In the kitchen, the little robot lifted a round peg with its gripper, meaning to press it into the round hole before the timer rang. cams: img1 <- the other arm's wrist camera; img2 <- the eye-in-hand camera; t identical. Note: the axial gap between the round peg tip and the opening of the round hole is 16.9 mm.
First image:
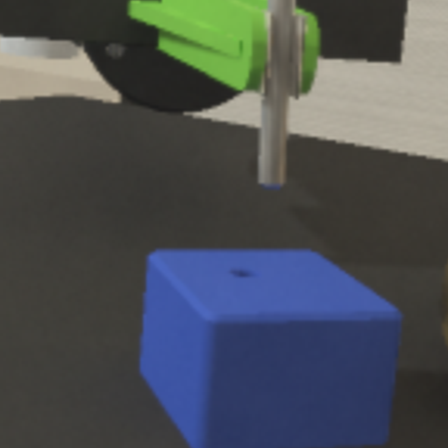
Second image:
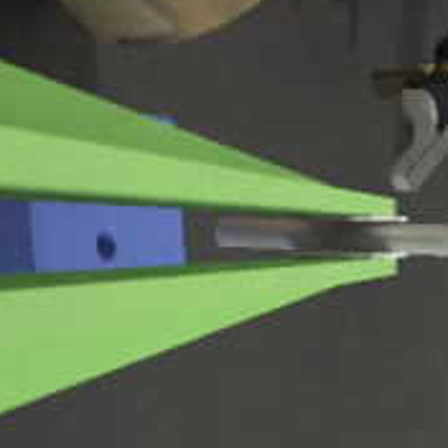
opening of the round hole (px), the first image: (245, 272)
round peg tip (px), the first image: (270, 187)
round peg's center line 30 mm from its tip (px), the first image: (280, 12)
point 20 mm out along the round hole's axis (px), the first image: (255, 163)
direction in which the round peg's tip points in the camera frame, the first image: [-0.05, 0.98, 0.20]
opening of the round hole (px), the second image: (107, 244)
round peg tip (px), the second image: (218, 231)
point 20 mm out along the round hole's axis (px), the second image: (220, 244)
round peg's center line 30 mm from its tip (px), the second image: (396, 238)
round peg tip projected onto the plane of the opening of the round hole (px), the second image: (125, 231)
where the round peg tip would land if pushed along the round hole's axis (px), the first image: (261, 281)

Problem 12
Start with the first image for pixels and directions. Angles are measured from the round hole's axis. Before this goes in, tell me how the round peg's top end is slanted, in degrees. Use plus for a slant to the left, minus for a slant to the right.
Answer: +2°

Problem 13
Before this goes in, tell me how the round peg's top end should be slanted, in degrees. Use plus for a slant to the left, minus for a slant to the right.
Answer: -2°

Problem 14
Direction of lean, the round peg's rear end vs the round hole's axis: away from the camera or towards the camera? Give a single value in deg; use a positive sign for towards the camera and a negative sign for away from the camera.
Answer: 0

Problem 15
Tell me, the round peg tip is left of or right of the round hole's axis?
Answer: right

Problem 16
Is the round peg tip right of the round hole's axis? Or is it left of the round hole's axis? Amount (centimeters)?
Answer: right, 0.31 cm

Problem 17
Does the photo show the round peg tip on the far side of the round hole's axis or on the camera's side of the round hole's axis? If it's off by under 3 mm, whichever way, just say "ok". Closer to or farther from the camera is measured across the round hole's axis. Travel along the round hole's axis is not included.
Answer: camera's side

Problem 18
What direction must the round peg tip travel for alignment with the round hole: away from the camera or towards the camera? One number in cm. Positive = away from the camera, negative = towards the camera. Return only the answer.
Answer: 0.44
